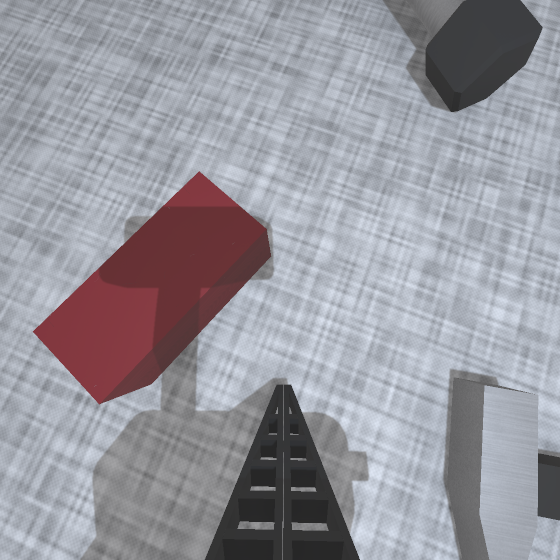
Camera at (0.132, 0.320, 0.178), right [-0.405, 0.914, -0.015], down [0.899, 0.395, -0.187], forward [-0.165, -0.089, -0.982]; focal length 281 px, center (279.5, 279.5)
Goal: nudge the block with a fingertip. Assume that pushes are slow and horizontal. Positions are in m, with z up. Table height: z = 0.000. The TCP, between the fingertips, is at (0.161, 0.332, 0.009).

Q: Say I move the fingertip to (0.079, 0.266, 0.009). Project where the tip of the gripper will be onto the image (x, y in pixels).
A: (240, 220)

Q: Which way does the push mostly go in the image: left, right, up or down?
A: up

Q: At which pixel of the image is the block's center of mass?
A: (173, 287)

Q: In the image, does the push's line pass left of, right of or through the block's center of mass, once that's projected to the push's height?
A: Right of it

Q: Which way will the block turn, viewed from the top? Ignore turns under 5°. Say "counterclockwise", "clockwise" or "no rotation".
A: counterclockwise
